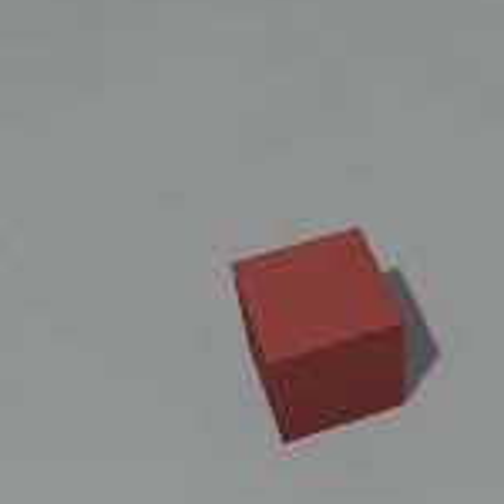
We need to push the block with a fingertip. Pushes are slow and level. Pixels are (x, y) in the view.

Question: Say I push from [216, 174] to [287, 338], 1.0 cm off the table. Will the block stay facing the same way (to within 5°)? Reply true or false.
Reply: false
